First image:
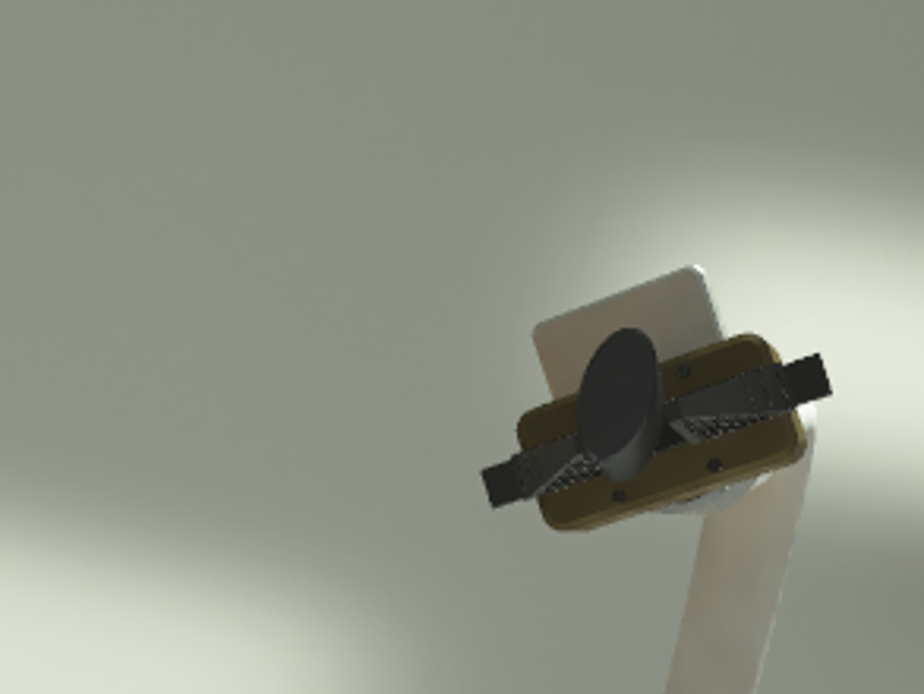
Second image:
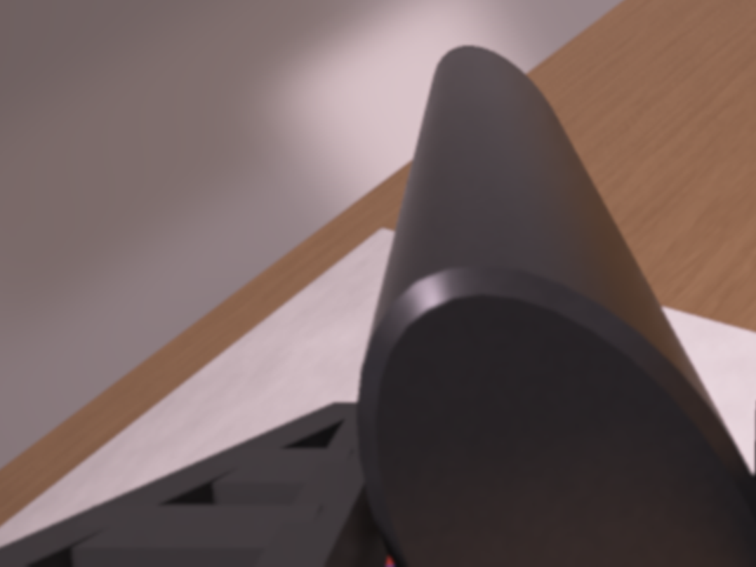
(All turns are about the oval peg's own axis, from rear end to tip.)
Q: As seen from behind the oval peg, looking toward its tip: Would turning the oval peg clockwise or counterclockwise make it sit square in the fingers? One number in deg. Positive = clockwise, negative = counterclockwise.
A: +30
